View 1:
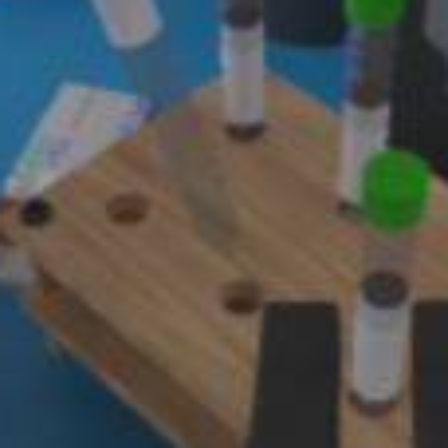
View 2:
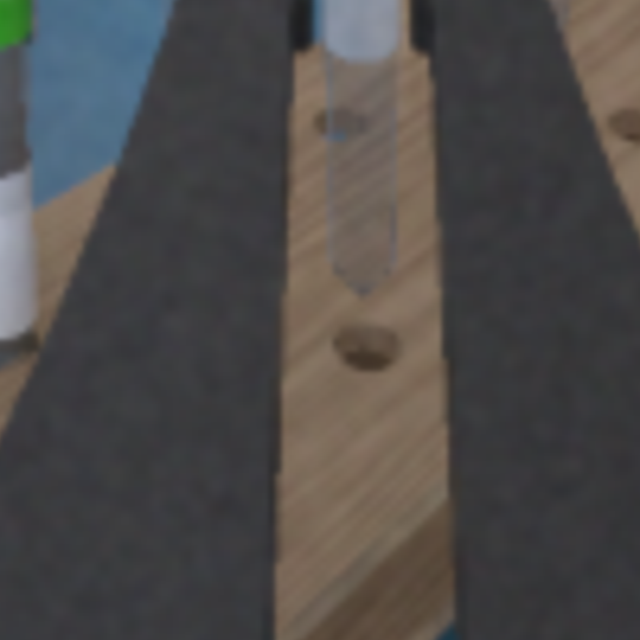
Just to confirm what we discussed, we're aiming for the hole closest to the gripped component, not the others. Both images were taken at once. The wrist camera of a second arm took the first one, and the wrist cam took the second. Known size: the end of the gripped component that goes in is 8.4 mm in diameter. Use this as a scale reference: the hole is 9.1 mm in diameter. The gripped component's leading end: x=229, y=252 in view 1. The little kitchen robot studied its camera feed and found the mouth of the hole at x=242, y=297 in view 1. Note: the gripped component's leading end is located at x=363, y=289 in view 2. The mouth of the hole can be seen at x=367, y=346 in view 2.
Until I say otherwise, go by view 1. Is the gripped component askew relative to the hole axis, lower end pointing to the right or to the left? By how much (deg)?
16° right
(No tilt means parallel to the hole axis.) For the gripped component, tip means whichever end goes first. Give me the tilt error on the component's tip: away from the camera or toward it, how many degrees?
Toward the camera, 5°
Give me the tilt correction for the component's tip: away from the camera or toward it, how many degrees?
Away from the camera, 5°
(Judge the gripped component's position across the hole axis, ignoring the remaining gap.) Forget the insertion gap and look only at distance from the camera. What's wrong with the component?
Too far from the camera.
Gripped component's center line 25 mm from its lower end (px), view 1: x=186, y=151
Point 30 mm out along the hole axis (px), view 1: x=239, y=186
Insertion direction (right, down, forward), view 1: [-0.01, 0.66, 0.75]
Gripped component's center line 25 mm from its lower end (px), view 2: x=362, y=171
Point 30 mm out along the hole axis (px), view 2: x=379, y=161
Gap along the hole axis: 11.6 mm
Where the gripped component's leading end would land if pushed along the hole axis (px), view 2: x=358, y=358
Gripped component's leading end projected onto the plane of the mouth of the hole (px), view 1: x=231, y=292
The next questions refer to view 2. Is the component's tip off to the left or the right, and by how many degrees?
The right, 2°
